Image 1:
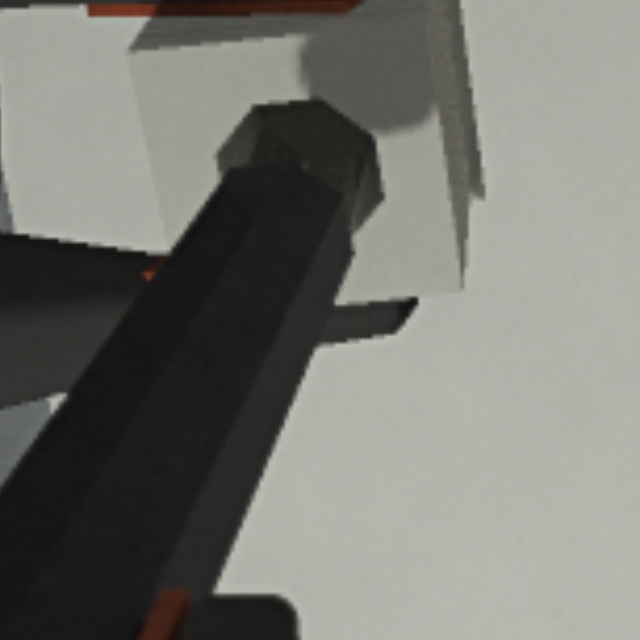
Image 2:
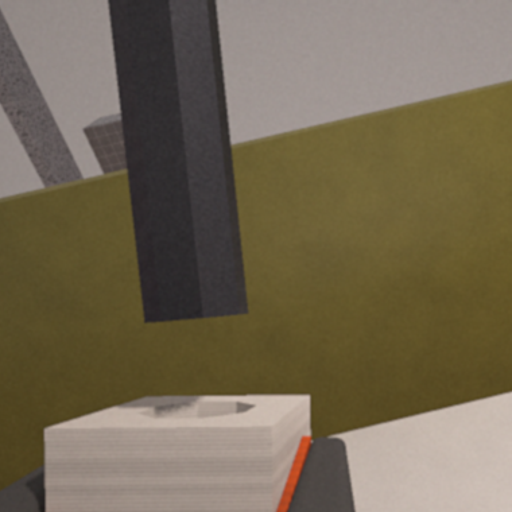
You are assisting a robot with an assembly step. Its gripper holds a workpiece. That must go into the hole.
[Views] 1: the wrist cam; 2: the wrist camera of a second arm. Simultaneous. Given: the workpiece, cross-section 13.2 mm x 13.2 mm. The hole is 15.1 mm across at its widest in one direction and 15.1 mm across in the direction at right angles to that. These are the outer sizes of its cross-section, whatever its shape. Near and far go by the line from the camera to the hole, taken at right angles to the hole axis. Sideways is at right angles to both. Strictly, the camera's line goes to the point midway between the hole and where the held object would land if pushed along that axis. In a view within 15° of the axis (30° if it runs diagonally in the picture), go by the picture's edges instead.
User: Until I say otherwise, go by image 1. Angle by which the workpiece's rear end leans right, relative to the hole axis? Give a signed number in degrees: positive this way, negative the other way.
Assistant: -4

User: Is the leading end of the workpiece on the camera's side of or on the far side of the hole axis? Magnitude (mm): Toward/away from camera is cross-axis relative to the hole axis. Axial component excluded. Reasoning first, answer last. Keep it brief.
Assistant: Image 1: tip at (275, 234), hole at (300, 176)
Image 2: tip at (198, 318), hole at (199, 409)
Let g be the gap along the axis, d the offset away from image 1's camera, and s the offset to the right in image 1
s ≈ -0.6 mm
In image 1 it looks 5.5 mm out along the axis: 0.38 g + 0.93 d = 5.5
In image 2 it looks 13.1 mm out along the axis: 0.99 g - 0.11 d + 0.11 s = 13.1
Solving: g = 13.4 mm, d = 0.5 mm
Answer: Far side, 0.5 mm

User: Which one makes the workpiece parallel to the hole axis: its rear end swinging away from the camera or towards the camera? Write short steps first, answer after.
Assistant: If it were straight, the workpiece would be seen about 24° from end-on
It's seen about 21° from end-on
Its rear end leans 24 - 21 = 3° towards the camera, so its tip points away from the camera
Answer: Away
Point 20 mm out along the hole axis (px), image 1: (274, 261)
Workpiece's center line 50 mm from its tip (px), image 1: (132, 489)
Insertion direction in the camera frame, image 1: [-0.07, -0.40, 0.91]
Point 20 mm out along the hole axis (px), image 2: (198, 272)
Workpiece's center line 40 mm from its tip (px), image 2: (167, 37)
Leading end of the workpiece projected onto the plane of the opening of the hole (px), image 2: (199, 409)
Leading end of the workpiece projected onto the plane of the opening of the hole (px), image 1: (293, 179)

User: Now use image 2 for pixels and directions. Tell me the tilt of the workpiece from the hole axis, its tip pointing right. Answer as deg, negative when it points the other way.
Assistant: 5

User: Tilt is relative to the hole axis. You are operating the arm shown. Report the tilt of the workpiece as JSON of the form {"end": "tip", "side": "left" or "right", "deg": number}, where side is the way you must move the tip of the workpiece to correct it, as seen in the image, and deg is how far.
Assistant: {"end": "tip", "side": "left", "deg": 5}
